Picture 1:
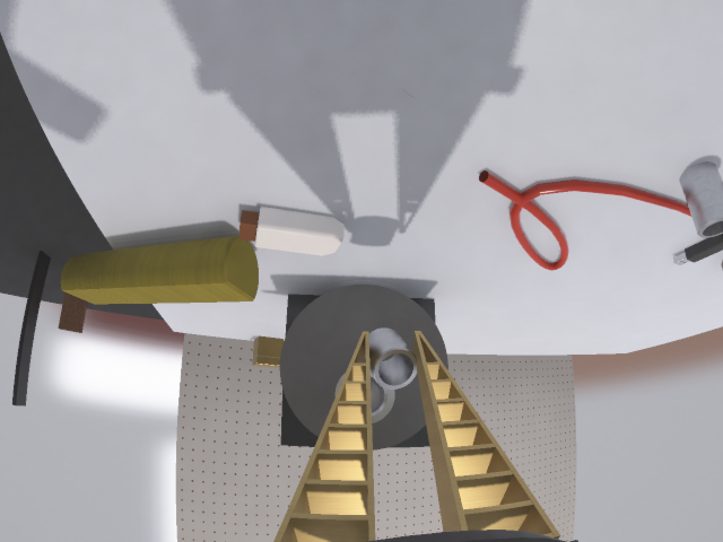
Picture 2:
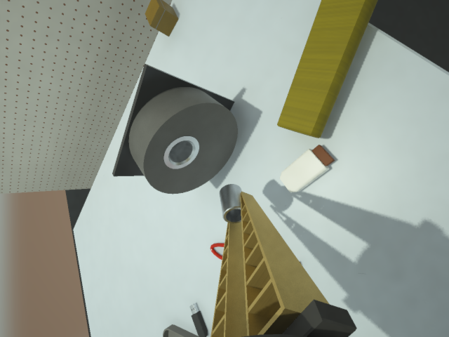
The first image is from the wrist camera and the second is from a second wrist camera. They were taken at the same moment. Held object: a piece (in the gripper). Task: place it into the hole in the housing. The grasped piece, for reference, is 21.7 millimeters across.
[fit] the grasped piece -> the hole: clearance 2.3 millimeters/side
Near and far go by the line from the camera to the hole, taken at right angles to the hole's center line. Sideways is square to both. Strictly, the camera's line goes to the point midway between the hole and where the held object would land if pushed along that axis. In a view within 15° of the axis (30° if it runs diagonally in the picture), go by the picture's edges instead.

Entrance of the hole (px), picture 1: (365,394)
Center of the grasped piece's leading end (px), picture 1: (382,347)
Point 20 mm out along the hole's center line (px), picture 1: (367,393)
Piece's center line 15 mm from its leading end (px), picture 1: (389,358)
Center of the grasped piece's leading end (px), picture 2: (230,192)
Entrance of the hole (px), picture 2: (182,153)
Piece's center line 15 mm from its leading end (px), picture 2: (233,204)
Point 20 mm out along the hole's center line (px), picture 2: (192,164)
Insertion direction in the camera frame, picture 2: [-0.60, -0.60, 0.53]
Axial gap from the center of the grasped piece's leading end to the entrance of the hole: 58 mm
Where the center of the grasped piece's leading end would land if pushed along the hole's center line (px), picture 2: (198,157)
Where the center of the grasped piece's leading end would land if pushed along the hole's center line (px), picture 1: (371,360)
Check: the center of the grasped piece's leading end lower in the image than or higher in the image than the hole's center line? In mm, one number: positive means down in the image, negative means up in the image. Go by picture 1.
-23
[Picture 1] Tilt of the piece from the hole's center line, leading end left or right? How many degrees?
Left, 6°
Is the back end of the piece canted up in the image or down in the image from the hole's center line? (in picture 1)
Down
